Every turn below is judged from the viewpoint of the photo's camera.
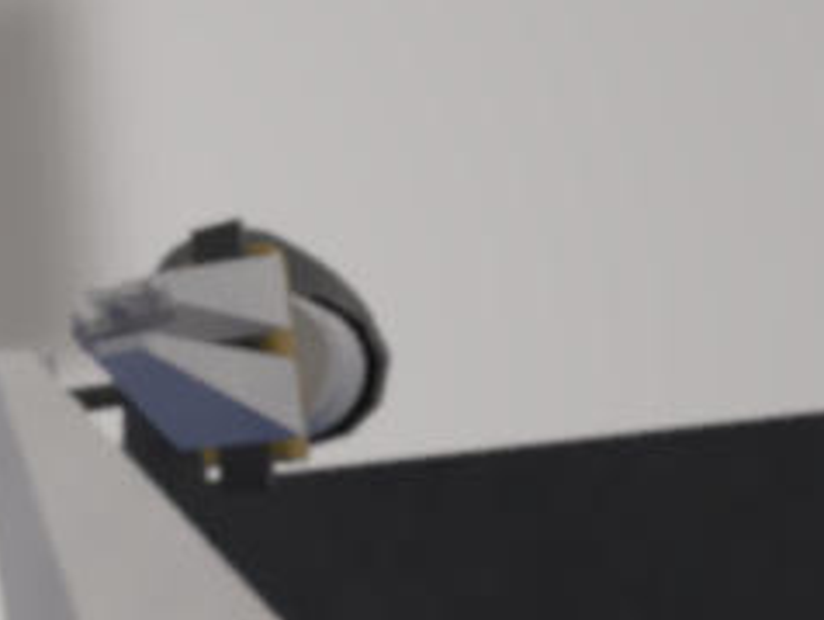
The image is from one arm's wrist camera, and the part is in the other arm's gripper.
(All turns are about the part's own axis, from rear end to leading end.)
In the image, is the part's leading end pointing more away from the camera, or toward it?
Toward

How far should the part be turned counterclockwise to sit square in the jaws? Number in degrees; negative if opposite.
-17

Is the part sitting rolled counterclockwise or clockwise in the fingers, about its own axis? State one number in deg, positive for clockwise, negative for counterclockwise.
-17
